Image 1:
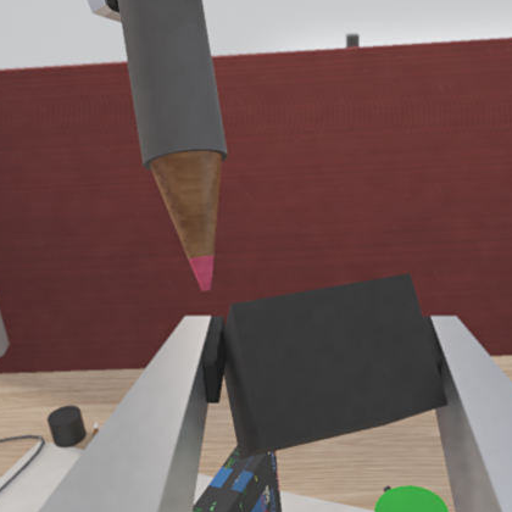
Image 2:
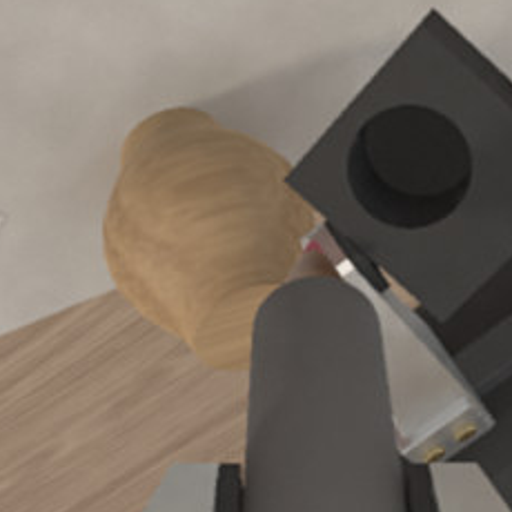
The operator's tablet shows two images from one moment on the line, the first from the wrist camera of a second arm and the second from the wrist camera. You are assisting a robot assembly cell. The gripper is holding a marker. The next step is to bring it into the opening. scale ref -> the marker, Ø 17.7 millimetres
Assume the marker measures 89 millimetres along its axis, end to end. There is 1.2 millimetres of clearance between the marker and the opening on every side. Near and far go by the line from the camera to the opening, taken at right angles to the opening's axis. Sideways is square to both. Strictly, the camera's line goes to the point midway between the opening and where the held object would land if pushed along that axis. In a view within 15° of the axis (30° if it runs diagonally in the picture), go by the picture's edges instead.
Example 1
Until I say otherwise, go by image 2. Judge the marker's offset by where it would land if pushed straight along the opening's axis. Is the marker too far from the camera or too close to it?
Too far from the camera, by 15.5 mm.
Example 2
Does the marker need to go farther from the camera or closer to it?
Closer to the camera, by 15.5 mm.
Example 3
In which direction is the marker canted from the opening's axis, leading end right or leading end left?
left
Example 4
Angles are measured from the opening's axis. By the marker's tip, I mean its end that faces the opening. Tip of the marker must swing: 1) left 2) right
2
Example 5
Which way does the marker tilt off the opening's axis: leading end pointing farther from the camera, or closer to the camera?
closer
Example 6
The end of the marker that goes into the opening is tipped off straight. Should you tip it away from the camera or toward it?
away
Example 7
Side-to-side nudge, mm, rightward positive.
7.3 mm
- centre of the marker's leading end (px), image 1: (206, 290)
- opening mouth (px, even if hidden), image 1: (296, 320)
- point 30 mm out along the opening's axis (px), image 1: (266, 190)
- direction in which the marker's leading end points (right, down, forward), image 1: [0.16, 0.99, -0.04]
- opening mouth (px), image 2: (408, 168)
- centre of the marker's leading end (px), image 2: (313, 245)
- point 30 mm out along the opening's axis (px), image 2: (385, 217)
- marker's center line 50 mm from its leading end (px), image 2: (319, 425)
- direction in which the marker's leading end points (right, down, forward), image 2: [0.02, -0.53, 0.85]
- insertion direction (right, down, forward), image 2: [0.22, -0.39, 0.90]
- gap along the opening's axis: 10.7 mm
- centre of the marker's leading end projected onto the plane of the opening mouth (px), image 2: (324, 227)
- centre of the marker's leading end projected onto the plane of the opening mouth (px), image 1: (215, 339)
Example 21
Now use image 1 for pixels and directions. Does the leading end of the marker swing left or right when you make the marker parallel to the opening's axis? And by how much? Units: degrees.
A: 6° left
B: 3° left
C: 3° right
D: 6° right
C
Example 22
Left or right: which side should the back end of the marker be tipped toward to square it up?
Left
